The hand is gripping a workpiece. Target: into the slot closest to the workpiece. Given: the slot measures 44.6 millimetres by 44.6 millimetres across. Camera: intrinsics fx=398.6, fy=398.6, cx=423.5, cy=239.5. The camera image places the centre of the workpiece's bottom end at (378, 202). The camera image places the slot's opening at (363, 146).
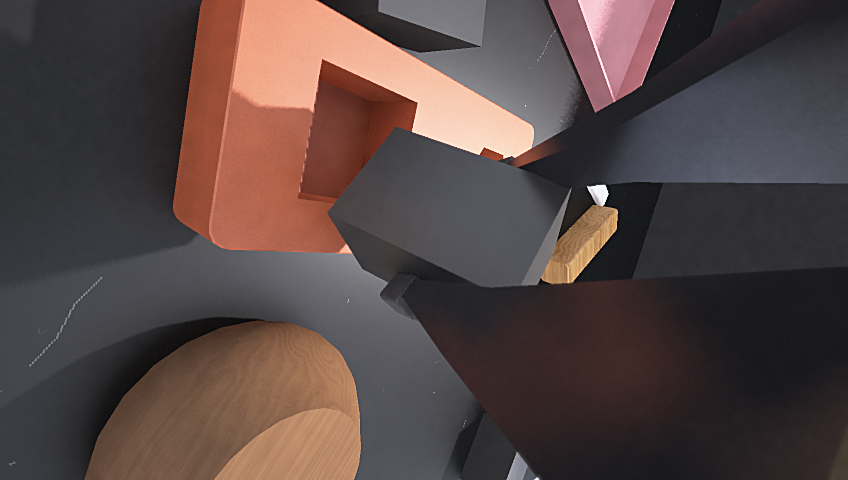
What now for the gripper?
Tilt the workpiece's tail end 9 degrees toward the top of the picture and 18 degrees to the near side, pivoting on its leading end. Twist it 36 degrees counterclockwise, as seen from its tail end. Move the workpiece 18.4 mm toward the top of the picture. Then guide it straight in.
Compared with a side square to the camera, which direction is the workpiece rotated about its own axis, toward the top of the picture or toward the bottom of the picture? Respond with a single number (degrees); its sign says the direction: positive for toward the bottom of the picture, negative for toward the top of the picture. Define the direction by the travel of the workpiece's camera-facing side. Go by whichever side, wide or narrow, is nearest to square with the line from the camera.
-26
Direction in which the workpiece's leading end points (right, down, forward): [-0.85, -0.39, 0.37]
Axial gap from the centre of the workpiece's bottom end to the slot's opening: 13.6 mm
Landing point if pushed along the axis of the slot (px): (354, 195)
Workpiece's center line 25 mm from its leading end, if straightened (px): (430, 216)
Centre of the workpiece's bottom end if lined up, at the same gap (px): (388, 149)
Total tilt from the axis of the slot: 20 degrees
